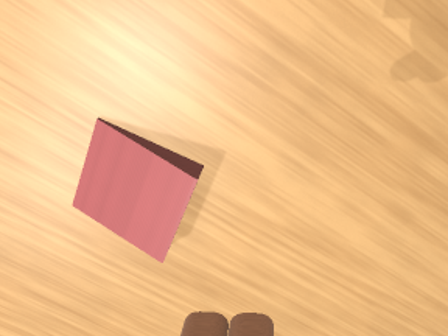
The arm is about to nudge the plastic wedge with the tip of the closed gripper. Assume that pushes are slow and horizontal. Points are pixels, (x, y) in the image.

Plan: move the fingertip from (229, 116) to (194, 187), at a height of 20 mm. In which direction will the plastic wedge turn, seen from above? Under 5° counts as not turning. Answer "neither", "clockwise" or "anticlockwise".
clockwise
